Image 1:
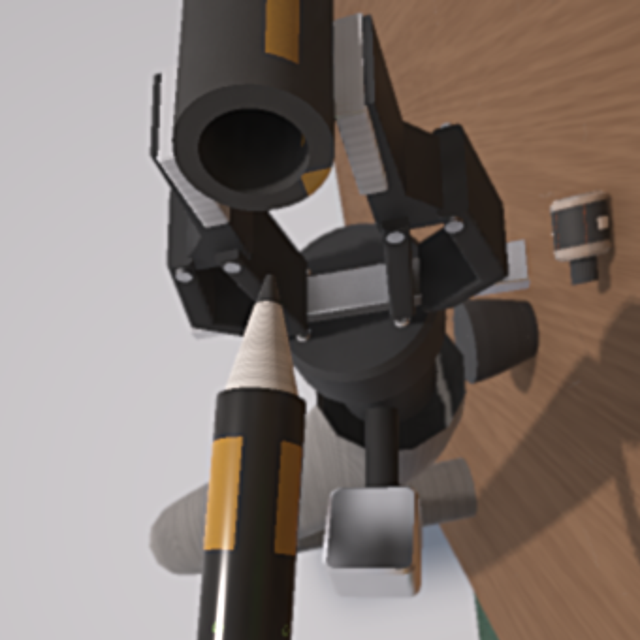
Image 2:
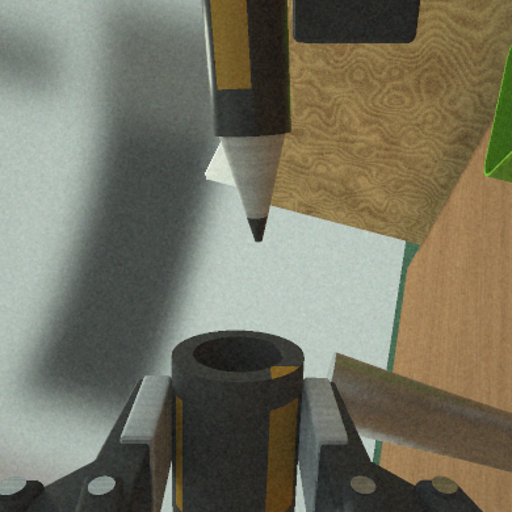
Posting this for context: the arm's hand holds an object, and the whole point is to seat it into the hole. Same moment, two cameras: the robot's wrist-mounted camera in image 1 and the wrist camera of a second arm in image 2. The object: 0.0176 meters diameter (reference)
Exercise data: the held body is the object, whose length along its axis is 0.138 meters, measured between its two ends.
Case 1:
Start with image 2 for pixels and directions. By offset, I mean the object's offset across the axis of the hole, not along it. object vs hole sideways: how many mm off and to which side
4 mm, right
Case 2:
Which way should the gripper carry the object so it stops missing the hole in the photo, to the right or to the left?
It should carry it to the left.
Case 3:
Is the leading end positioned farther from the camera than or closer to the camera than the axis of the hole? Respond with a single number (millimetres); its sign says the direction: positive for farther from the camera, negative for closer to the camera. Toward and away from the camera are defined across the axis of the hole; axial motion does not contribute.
-1
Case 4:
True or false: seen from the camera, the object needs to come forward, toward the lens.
False
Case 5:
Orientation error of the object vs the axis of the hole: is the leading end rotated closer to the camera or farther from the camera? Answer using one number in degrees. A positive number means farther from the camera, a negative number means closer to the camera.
8
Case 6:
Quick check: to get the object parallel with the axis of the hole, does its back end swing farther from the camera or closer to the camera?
farther
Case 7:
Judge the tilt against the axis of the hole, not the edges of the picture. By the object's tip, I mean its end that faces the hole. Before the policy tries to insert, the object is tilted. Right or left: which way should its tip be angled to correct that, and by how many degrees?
Left, 5 degrees
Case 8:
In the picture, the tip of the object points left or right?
right
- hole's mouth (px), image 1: [253, 154]
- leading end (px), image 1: [270, 276]
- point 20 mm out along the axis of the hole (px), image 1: [250, 235]
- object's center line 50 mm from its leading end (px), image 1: [252, 527]
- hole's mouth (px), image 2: [238, 352]
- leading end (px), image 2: [258, 241]
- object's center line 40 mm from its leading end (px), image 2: [248, 61]
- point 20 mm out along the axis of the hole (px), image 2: [240, 278]
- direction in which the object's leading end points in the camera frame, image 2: [0.04, 0.93, 0.37]
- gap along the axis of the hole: 30 mm
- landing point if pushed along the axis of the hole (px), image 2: [254, 355]
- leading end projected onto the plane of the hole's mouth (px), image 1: [273, 155]
